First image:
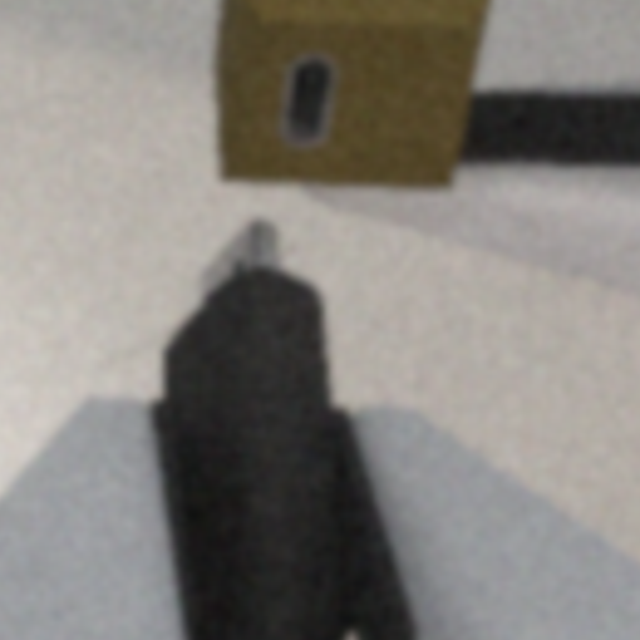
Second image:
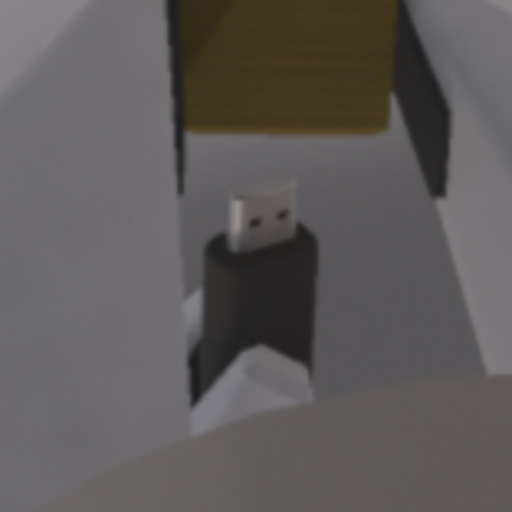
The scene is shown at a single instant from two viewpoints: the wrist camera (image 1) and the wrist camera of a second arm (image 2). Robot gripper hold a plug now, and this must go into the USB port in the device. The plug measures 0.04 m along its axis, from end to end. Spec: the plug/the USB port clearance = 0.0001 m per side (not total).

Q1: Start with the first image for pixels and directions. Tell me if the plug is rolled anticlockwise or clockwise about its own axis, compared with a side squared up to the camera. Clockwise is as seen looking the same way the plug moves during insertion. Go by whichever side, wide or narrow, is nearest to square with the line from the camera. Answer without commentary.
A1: Clockwise

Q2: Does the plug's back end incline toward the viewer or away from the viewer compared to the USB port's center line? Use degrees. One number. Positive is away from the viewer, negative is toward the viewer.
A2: 0.0

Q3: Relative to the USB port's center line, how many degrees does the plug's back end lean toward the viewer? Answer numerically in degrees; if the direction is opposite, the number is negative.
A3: 0.0

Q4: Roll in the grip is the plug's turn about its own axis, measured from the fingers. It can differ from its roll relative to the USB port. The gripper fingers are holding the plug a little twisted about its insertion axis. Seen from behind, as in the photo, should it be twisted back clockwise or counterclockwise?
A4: Counterclockwise

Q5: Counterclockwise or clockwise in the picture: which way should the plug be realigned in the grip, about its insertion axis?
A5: counterclockwise

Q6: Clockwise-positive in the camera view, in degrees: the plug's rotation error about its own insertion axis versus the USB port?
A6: 28.1°

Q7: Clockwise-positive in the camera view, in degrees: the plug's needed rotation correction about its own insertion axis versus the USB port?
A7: -28.1°
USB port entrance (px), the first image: [308, 101]
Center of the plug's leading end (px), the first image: [237, 253]
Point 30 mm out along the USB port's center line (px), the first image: [335, 400]
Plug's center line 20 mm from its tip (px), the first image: [249, 471]
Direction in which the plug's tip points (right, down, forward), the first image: [0.05, -0.69, 0.72]
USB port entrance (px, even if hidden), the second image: [266, 82]
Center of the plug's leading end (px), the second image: [263, 186]
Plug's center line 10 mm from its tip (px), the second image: [260, 265]
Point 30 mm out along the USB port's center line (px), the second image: [256, 330]
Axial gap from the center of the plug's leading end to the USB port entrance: 15.8 mm
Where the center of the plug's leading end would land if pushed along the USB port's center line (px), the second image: [269, 56]
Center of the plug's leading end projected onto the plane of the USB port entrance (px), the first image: [229, 105]
